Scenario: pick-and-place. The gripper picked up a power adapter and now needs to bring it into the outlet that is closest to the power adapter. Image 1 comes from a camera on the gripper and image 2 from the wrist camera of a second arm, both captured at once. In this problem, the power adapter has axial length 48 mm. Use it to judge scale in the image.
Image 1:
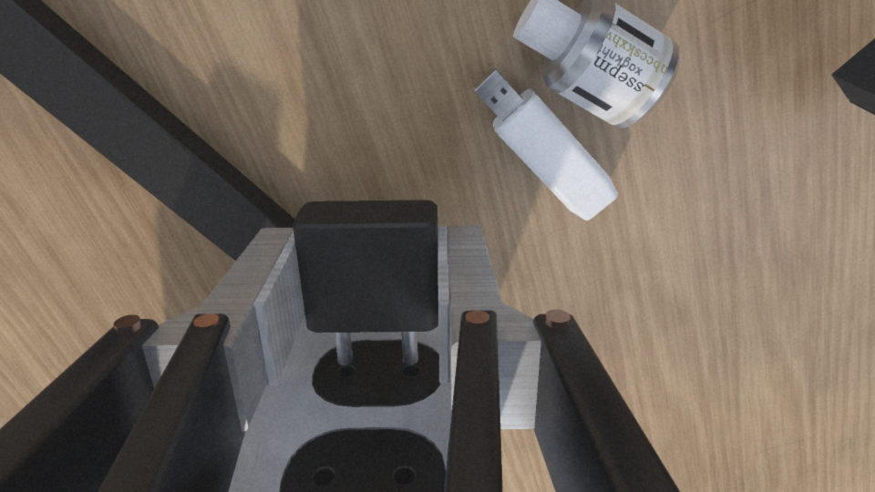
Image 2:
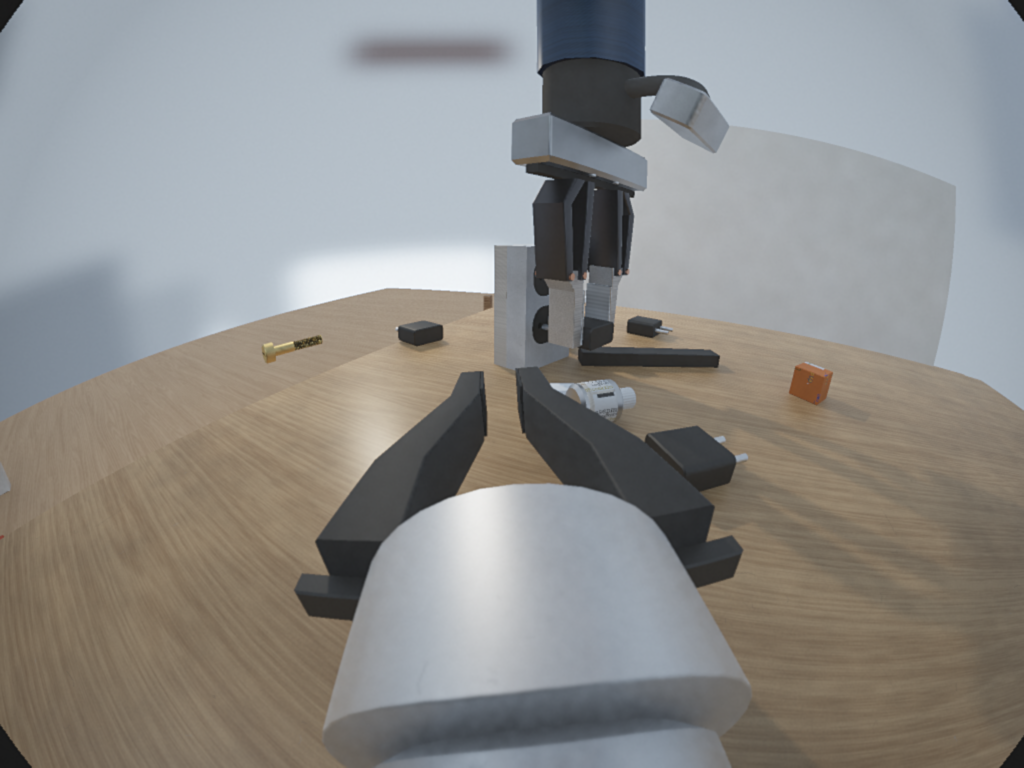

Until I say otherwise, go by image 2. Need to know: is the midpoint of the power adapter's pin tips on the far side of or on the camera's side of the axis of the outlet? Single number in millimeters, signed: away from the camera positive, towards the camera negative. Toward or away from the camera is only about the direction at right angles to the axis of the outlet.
-0.1
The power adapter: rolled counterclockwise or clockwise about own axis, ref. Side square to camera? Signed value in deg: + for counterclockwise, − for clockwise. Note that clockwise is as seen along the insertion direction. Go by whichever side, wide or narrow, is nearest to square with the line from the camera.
16.1
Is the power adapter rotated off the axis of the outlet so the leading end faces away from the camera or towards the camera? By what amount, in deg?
0.0°
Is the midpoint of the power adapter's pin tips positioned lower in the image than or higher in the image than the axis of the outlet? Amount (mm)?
0.0 mm
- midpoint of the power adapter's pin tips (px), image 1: (378, 361)
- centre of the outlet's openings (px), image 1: (378, 370)
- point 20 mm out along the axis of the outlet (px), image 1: (374, 313)
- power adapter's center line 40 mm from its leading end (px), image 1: (368, 239)
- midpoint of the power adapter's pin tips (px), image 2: (550, 324)
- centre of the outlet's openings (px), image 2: (547, 324)
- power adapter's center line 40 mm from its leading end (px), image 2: (593, 333)
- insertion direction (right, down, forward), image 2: [-0.75, -0.25, 0.61]
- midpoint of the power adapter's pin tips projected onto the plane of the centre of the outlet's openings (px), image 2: (547, 324)
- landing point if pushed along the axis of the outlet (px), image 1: (378, 370)
